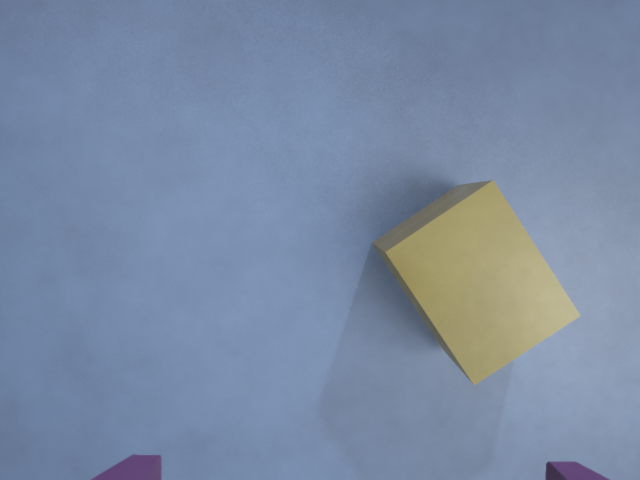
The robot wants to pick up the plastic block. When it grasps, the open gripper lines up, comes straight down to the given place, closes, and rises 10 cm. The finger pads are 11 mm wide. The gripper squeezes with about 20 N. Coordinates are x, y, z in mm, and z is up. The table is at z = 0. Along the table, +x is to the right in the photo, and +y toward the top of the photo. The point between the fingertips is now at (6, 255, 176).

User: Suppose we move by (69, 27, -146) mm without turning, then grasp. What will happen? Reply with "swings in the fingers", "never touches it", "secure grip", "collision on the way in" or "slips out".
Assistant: secure grip

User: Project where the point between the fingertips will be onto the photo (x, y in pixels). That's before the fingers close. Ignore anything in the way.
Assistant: (465, 276)

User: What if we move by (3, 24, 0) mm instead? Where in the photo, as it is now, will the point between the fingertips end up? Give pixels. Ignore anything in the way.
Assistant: (368, 377)

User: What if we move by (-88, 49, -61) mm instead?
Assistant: (87, 249)

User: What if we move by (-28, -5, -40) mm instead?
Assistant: (256, 425)
